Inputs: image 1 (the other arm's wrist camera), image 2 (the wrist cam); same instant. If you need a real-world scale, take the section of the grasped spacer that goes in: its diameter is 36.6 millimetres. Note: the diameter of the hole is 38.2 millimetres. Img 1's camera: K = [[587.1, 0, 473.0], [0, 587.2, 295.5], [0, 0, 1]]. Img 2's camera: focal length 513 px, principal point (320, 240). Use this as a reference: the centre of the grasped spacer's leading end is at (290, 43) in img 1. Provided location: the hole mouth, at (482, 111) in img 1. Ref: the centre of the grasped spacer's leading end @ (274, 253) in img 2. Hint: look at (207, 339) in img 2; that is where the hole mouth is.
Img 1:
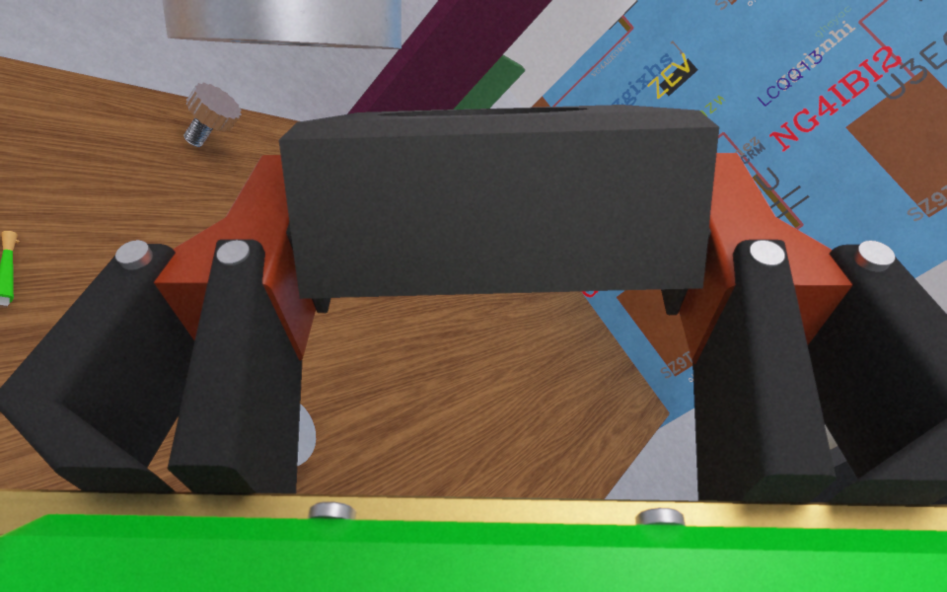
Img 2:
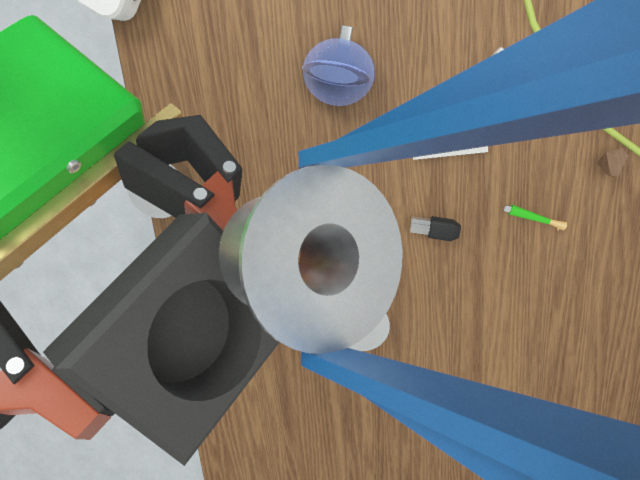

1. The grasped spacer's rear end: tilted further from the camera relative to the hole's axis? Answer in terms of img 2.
No
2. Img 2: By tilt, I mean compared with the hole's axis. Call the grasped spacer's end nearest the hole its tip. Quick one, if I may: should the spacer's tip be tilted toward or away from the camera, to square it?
Toward
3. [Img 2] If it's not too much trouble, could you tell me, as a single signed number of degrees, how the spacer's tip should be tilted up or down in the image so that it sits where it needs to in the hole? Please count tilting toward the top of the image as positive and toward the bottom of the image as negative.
-2°
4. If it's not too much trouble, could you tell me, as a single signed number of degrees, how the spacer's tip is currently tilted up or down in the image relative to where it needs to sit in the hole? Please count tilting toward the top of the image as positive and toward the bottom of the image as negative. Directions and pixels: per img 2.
+2°
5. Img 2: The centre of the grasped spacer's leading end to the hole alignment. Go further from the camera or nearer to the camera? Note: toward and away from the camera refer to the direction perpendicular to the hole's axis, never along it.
Nearer
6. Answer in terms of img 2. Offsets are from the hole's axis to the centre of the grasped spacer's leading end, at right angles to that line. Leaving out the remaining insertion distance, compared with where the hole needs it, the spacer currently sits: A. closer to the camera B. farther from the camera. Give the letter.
B
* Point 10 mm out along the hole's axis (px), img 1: (480, 52)
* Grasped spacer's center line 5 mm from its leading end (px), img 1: (288, 10)
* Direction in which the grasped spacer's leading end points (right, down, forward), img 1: [-0.04, 0.93, 0.37]
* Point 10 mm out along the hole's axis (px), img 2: (221, 345)
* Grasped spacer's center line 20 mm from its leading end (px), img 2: (305, 256)
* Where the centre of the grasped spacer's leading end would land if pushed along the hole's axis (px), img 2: (256, 251)
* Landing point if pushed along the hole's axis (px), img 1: (299, 118)
